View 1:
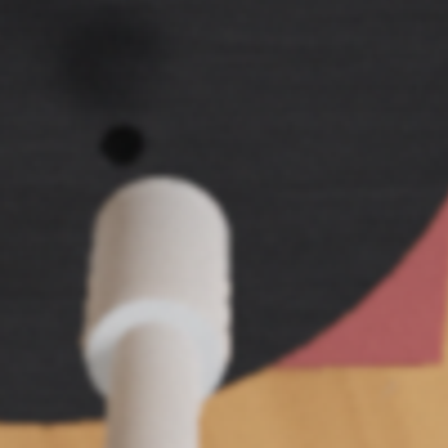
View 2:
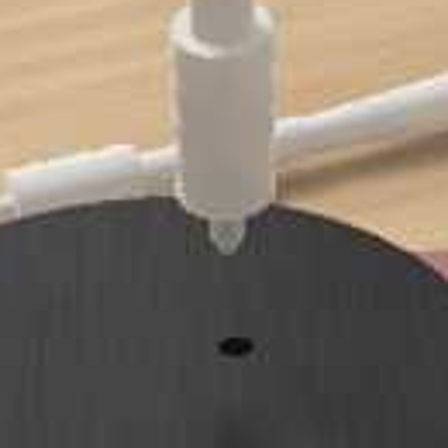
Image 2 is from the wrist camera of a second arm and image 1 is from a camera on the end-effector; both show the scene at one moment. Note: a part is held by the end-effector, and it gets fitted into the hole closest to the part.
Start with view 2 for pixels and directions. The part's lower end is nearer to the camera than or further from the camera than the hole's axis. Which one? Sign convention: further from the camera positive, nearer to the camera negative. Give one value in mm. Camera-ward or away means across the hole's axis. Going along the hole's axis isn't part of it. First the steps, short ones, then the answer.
View 2: tip at (227, 249), hole at (236, 346)
View 1: tip at (162, 193), hole at (122, 146)
Let g be the gap along the axis, d the offset away from view 2's camera, and s the offset to the right in view 2
s ≈ -0.7 mm
In view 2 it looks 11.3 mm out along the axis: 0.83 g + 0.56 d = 11.3
In view 1 it looks 2.4 mm across the axis (right is positive): 0.96 d - 0.27 s = 2.4
Solving: g = 12.1 mm, d = 2.3 mm
Final answer: 2.3

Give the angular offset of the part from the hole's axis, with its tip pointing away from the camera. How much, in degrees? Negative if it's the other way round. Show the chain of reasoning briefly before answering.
Tip at (227, 249)
30 mm back along its center line: (221, 23)
If it were straight, that would be at (218, 1)
The difference has a component of 19.2 px nearer to the camera
At about 4.24 px/mm, that's 19.2 / 4.24 = 4.5 mm
Its back end leans asin(4.5 / 30) = 9° that way, so its tip points further from the camera
Final answer: 9
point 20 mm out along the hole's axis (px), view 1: (148, 239)
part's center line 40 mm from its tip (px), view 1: (151, 430)
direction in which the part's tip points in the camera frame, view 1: [0.09, -0.40, 0.91]
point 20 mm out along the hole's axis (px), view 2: (231, 199)
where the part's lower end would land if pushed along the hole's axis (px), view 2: (230, 335)
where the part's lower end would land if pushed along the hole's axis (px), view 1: (146, 139)
